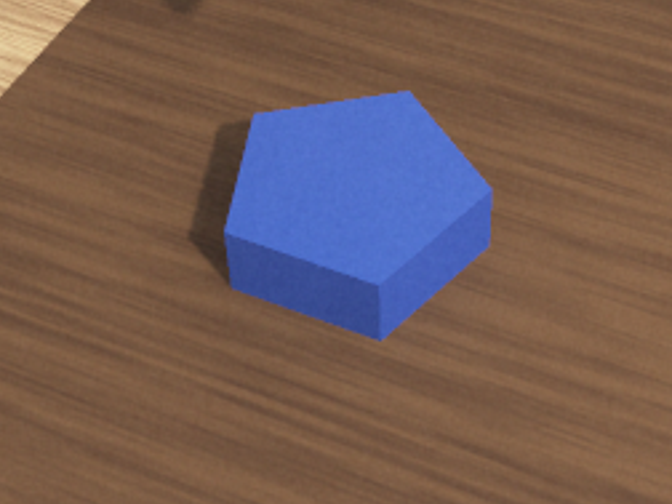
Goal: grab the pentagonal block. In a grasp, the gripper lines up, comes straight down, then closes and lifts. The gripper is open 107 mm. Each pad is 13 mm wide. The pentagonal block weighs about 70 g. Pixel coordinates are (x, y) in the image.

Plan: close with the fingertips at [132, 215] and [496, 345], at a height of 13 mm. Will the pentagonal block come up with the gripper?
Yes.
